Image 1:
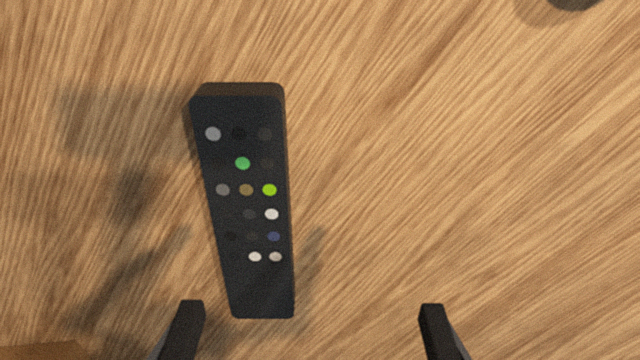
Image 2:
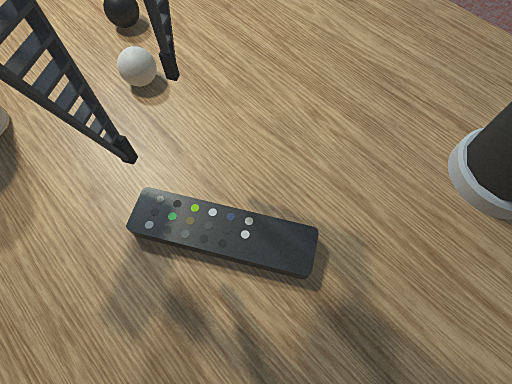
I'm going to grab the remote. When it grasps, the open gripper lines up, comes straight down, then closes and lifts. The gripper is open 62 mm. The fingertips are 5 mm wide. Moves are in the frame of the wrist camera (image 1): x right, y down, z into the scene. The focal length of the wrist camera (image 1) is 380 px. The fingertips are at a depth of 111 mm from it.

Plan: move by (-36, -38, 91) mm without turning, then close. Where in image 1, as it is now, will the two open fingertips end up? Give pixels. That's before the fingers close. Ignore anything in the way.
(188, 178) and (305, 180)

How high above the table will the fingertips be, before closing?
9 mm

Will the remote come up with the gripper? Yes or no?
Yes

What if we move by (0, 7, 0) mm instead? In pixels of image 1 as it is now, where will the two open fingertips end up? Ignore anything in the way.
(205, 331) and (418, 334)

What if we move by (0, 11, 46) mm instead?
(239, 297) and (389, 299)

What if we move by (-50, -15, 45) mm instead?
(116, 233) and (268, 236)

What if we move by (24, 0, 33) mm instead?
(296, 277) and (459, 280)

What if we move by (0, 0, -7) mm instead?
(197, 316) and (425, 320)

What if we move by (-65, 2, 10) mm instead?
(8, 304) and (205, 307)
